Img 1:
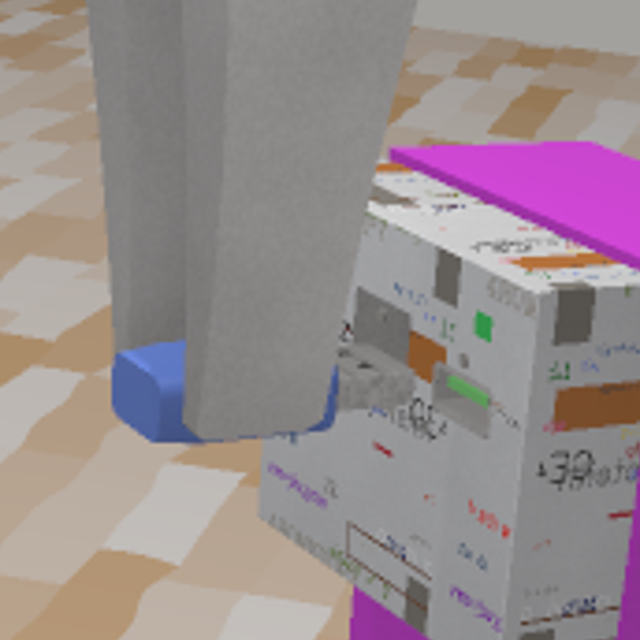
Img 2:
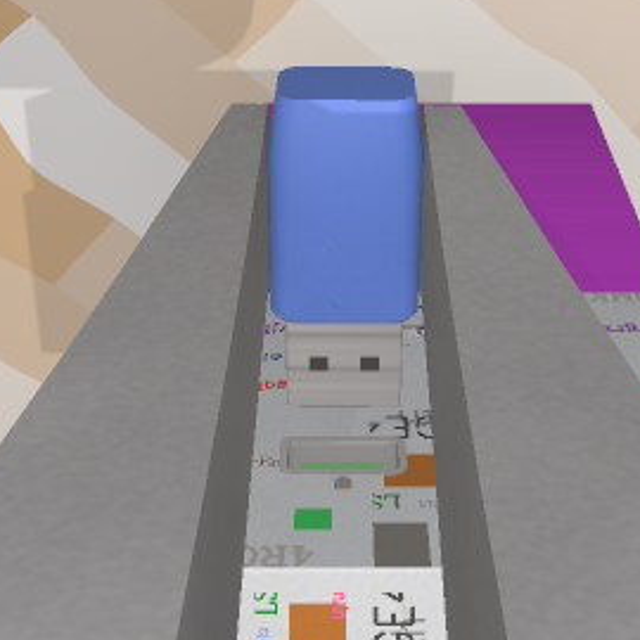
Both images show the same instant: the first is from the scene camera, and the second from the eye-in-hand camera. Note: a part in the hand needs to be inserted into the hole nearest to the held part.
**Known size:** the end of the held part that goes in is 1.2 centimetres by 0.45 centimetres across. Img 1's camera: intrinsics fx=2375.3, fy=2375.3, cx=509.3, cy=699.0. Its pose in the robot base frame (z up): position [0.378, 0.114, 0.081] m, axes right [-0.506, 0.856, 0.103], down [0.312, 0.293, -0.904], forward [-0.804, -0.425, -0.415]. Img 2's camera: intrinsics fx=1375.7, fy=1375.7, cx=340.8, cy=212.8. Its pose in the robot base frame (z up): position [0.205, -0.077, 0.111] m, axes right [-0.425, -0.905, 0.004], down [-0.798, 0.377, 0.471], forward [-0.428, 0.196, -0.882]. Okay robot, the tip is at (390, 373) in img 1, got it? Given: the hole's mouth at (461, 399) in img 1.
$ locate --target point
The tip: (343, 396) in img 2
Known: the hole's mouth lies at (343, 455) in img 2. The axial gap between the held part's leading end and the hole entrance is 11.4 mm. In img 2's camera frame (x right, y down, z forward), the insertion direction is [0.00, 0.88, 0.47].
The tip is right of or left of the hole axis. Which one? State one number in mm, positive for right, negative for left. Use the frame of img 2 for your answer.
0.0
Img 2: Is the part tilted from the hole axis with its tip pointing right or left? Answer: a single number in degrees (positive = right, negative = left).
0
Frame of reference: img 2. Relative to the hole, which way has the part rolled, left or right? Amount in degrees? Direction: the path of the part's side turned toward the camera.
Left, 1°
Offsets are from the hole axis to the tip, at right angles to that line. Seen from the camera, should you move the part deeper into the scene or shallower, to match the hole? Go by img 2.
Deeper
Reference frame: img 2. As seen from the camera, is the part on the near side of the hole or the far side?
near
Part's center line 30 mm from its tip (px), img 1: (180, 393)
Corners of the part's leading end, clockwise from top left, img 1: (368, 342), (416, 370), (413, 404), (365, 375)
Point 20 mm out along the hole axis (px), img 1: (330, 413)
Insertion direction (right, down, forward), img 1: [0.82, -0.16, 0.54]
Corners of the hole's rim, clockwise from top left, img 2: (288, 441), (397, 441), (399, 469), (286, 469)
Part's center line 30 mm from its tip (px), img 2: (345, 141)
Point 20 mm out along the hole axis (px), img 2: (344, 305)
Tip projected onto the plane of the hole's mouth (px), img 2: (343, 480)
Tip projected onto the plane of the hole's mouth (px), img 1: (464, 366)
